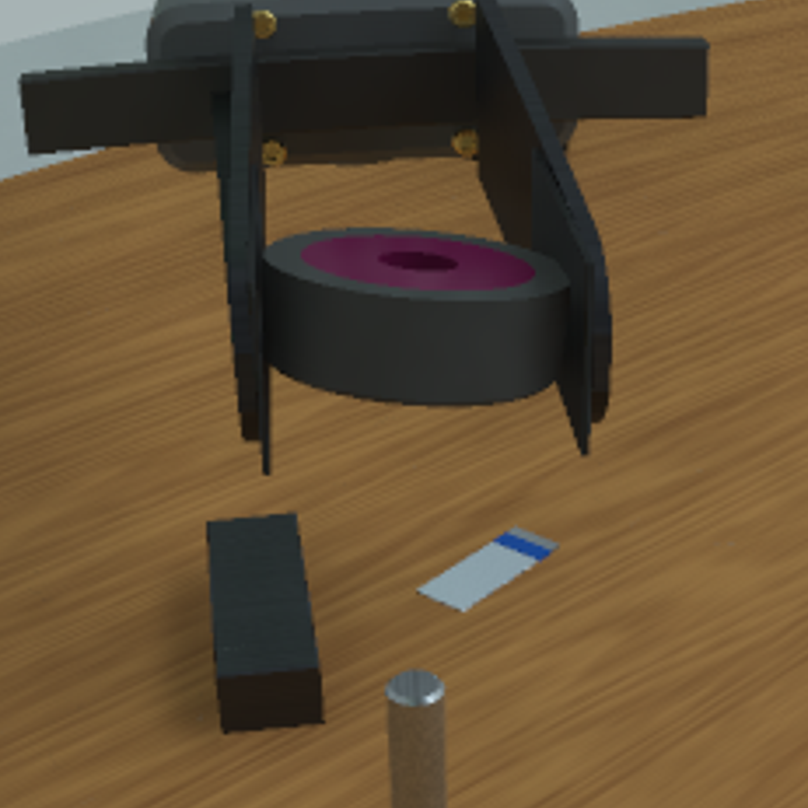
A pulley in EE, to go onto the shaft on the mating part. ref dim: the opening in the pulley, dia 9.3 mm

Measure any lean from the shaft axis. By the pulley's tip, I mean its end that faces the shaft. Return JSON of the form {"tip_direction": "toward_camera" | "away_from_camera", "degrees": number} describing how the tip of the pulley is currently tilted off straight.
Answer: {"tip_direction": "toward_camera", "degrees": 7.4}
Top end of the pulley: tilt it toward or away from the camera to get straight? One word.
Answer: toward
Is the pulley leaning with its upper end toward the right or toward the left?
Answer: Its upper end is leaning toward the right.
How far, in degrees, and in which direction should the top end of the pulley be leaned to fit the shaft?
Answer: 6.5° to the left
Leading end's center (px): (410, 361)
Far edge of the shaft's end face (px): (414, 669)
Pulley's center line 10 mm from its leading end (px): (416, 278)
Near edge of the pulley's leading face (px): (414, 408)
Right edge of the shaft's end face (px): (439, 683)
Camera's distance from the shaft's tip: 21.3 cm
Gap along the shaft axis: 46 mm
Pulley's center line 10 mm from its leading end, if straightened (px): (407, 281)
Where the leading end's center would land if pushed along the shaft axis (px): (420, 682)
